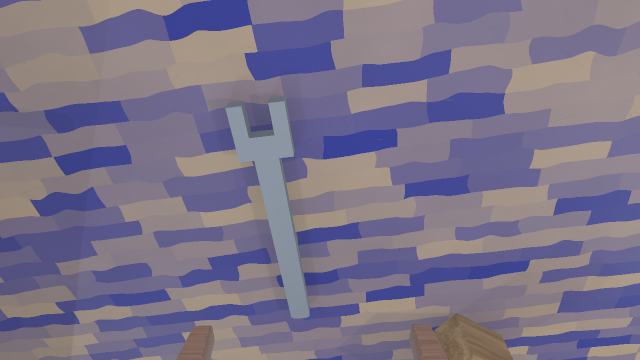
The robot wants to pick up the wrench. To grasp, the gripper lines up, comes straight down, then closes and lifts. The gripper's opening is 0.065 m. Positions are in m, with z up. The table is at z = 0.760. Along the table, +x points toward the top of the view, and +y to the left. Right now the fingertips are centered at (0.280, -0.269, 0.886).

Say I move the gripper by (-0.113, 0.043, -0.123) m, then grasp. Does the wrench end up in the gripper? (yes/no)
no

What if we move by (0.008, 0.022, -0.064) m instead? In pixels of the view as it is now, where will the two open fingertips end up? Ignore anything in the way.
(195, 200) and (335, 200)

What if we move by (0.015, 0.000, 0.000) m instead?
(206, 302) and (416, 301)

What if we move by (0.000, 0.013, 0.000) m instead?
(173, 333) and (371, 331)

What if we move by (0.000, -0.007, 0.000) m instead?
(234, 332) and (431, 330)
